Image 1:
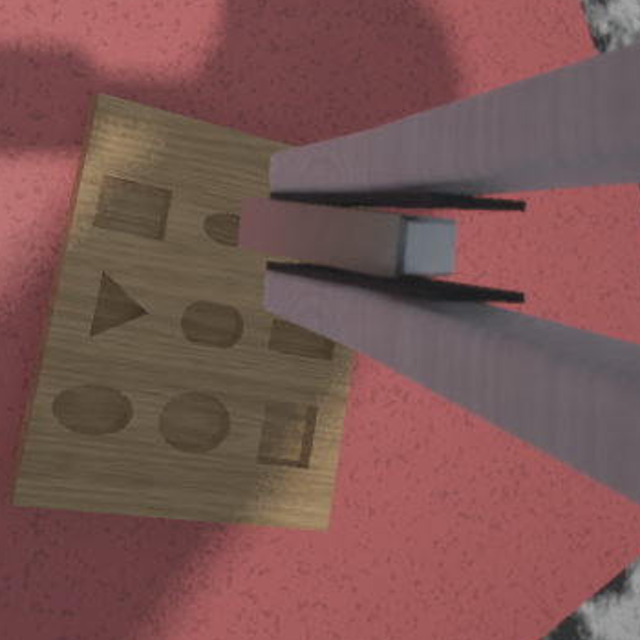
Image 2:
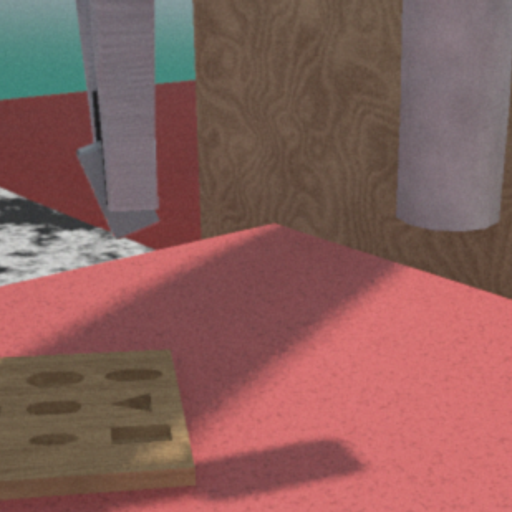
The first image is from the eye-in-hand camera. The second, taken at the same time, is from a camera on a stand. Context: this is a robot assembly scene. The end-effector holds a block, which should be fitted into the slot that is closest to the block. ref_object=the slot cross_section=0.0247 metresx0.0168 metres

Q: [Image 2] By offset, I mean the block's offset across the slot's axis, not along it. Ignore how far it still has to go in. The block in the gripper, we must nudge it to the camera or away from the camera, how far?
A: To the camera, 2.2 mm.

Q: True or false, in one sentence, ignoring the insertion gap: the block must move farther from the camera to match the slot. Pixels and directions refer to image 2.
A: False, it must not move farther from the camera.

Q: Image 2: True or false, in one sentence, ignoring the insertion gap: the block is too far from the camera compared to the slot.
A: True, it is too far from the camera.

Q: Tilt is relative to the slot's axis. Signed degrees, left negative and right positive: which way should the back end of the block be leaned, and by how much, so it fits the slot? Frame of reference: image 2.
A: +20°

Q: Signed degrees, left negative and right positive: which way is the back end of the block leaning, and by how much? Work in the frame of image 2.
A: -20°

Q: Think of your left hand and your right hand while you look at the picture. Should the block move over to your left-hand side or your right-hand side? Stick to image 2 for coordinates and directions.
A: It should move over to the left-hand side.
